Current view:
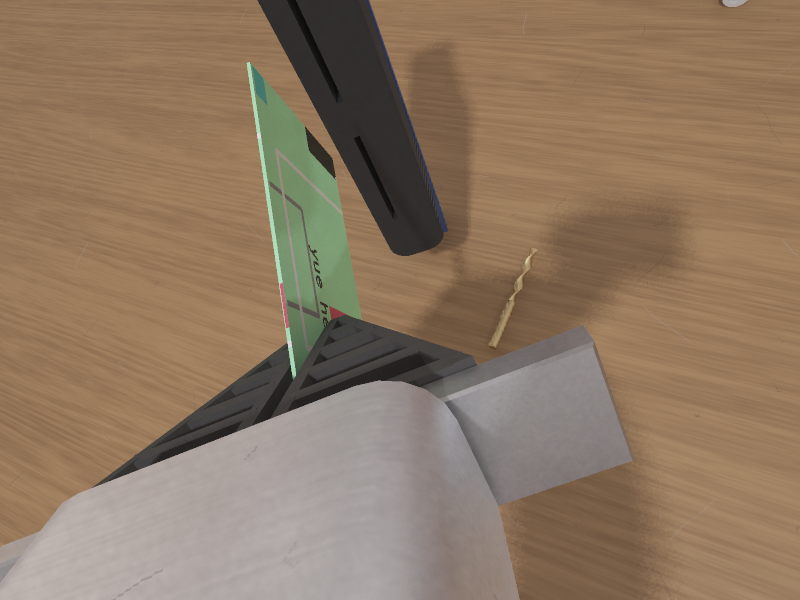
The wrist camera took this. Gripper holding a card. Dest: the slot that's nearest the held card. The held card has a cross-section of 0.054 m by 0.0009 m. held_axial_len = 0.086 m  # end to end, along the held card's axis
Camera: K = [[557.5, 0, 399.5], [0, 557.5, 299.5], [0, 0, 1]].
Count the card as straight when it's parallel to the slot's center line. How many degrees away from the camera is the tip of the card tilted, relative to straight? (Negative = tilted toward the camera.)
-16°
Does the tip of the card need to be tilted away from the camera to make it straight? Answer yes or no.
yes
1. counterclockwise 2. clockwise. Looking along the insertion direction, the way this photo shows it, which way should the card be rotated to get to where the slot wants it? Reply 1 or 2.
2
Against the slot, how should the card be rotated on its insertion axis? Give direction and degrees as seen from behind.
Clockwise 3°
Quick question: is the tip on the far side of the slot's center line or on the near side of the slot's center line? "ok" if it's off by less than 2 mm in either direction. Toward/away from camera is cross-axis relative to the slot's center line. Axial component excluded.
Far side
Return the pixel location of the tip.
[296, 117]
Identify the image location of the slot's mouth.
[309, 37]
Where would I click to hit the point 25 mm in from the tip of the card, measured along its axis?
[309, 195]
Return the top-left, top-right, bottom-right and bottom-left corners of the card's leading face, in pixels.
[249, 65], [252, 64], [330, 155], [328, 156]
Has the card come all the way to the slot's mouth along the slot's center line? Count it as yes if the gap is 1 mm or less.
No
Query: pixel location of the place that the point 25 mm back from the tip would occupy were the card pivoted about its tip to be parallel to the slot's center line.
[305, 180]
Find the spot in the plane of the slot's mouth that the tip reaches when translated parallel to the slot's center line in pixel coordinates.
[286, 48]
